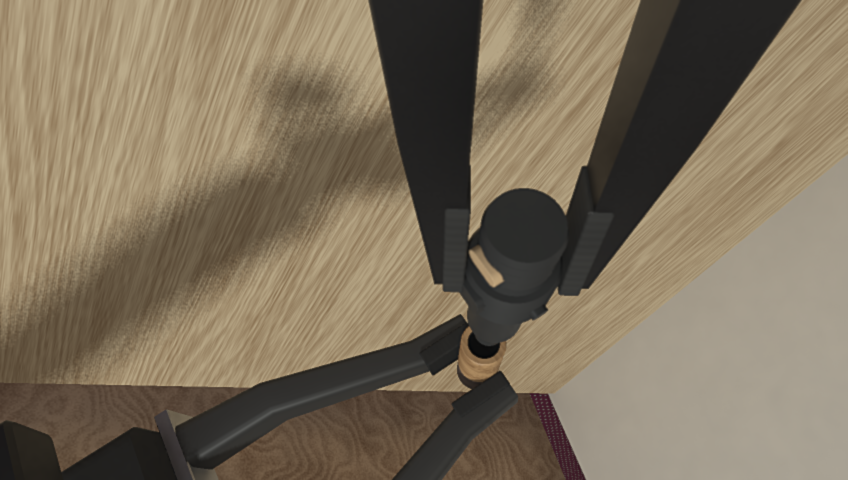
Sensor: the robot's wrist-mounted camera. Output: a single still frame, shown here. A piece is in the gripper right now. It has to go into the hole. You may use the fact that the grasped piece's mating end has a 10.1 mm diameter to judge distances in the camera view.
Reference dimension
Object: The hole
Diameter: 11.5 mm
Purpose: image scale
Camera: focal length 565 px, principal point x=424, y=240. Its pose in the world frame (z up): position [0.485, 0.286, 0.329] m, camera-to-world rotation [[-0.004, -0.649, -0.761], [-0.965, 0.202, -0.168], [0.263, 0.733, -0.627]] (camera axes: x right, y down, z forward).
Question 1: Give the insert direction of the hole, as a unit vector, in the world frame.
[-0.98, -0.05, -0.18]
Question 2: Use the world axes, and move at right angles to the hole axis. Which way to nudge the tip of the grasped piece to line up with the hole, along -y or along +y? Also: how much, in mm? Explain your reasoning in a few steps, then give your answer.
Move right ≈ -0.6 mm, along [-0.05, -0.85, 0.53]
Move to the far side ≈ -2.1 mm, along [0.18, -0.53, -0.83]
y: -0.6 × -0.85 + -2.1 × -0.53 = 1.6 mm
Answer: 1.6 mm +y
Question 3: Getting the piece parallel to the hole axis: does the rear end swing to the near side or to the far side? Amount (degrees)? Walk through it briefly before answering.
Tip at x=488, y=331
50 mm back along its center line: x=505, y=283
If it were straight, that would be at x=506, y=263
The difference has a component of 19.0 px to the near side
At about 3.41 px/mm, that's 19.0 / 3.41 = 5.6 mm
Its rear end leans asin(5.6 / 50) = 6° that way, so its tip points to the far side
Answer: 6° to the far side
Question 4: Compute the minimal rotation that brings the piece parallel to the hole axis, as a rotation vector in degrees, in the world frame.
[0, 6, -2]
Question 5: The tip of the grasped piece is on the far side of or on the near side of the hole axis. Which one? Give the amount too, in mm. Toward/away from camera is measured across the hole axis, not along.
2.1 mm to the far side
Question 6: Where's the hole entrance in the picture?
x=483, y=343
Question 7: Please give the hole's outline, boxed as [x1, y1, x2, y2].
[467, 327, 500, 358]
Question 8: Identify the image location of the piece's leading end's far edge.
x=492, y=318
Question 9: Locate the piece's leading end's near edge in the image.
x=485, y=344
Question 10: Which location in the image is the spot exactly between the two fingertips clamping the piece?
x=509, y=271
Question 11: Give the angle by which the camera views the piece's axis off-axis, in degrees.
15
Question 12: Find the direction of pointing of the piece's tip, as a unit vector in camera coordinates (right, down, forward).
[0.02, 0.40, 0.92]
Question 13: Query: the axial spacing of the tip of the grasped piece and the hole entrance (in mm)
6.4
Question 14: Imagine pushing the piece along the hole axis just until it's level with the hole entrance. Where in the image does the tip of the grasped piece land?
x=487, y=338
